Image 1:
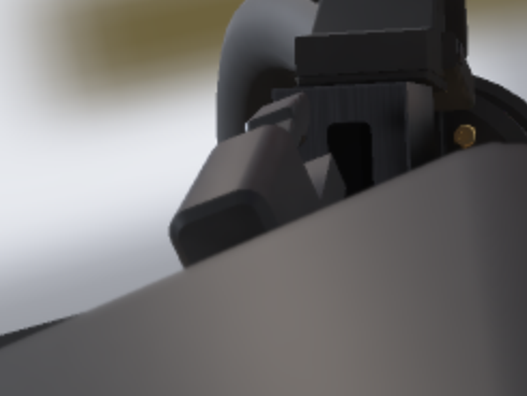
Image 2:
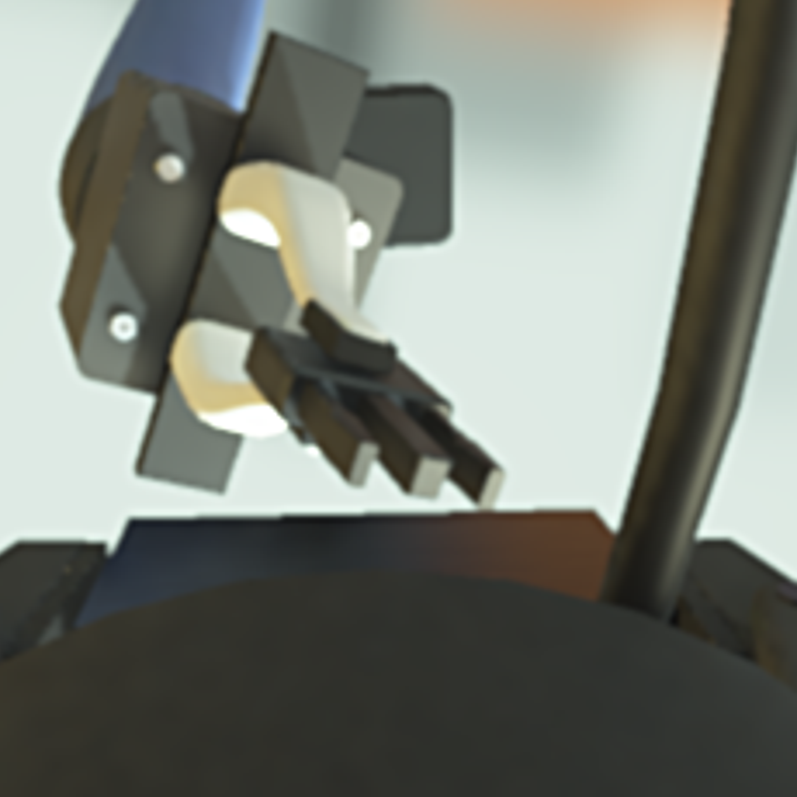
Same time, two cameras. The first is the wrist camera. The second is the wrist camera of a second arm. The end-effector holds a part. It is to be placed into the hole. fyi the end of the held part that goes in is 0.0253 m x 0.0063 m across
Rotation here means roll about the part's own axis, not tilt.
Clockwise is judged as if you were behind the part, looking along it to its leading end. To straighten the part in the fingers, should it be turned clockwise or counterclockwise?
Counterclockwise

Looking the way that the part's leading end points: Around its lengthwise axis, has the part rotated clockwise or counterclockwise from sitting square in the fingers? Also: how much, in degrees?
Clockwise, 3°
